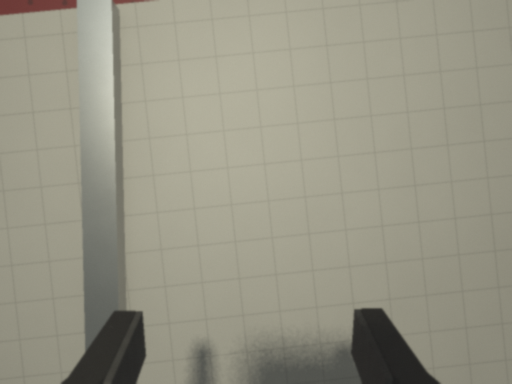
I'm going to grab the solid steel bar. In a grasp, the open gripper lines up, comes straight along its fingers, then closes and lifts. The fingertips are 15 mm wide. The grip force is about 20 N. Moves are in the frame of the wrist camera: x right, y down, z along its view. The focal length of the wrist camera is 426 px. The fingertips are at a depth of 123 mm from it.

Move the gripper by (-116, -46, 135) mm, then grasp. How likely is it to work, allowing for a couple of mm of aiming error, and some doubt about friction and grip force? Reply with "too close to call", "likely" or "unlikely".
unlikely

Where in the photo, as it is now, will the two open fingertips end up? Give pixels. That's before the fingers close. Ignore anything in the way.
(11, 183) and (111, 183)

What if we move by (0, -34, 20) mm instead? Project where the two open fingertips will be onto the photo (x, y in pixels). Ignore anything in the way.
(160, 210) and (338, 209)

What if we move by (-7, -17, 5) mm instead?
(127, 270) and (326, 268)
